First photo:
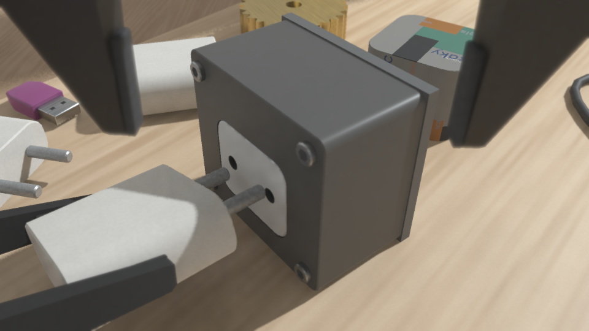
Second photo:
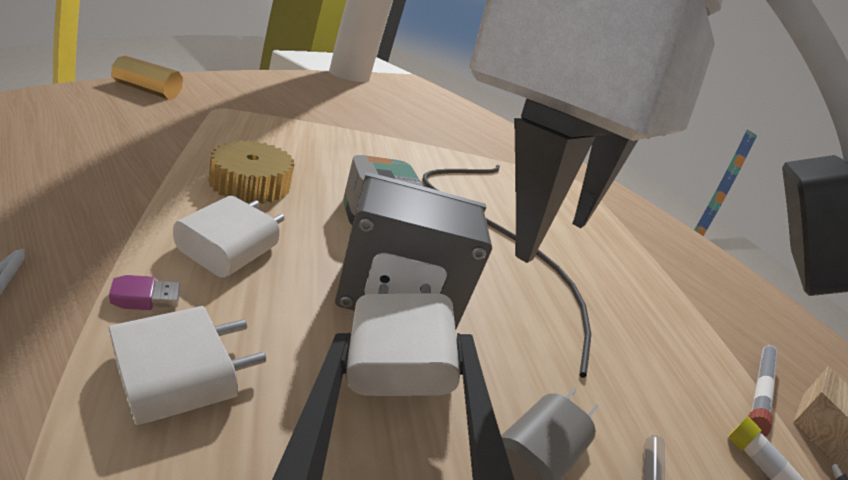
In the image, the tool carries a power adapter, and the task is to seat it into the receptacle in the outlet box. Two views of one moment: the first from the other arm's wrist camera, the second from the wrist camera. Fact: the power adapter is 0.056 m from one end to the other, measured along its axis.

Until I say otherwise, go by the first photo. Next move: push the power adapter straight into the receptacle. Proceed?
No. Turn the power adapter 16° clockwise, as seen from its tail end. Then slide it straight in.

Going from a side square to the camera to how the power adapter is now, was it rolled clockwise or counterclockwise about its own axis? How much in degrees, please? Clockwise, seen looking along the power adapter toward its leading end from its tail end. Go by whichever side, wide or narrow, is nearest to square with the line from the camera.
clockwise, 29°

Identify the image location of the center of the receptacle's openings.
x=250, y=178

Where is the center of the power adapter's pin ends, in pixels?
x=243, y=181

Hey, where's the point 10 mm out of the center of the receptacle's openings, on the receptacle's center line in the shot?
x=221, y=192

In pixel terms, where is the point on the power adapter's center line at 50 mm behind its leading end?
x=76, y=263

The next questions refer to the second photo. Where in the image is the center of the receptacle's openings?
x=404, y=284

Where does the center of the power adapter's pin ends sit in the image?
x=404, y=287

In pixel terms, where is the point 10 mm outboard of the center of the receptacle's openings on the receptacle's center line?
x=404, y=297

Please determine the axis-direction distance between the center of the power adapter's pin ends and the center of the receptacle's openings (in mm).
2.4 mm

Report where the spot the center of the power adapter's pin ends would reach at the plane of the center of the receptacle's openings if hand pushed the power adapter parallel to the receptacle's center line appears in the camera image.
x=404, y=283

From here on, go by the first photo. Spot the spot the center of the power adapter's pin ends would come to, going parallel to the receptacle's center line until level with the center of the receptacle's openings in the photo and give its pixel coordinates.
x=250, y=178
